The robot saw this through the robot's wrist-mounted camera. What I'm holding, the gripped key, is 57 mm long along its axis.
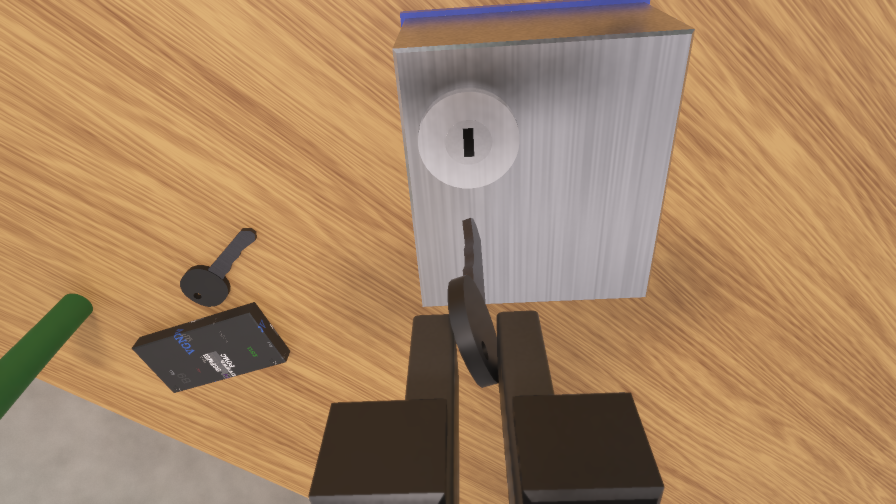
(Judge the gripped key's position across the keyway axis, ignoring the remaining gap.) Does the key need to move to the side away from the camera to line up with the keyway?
No

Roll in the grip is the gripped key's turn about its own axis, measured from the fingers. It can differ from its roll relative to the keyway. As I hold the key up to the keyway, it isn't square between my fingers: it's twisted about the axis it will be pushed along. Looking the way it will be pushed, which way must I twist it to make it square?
Clockwise

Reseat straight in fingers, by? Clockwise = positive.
+19°

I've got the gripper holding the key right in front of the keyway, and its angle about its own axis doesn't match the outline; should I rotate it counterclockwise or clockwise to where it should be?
Rotate it 19° clockwise.
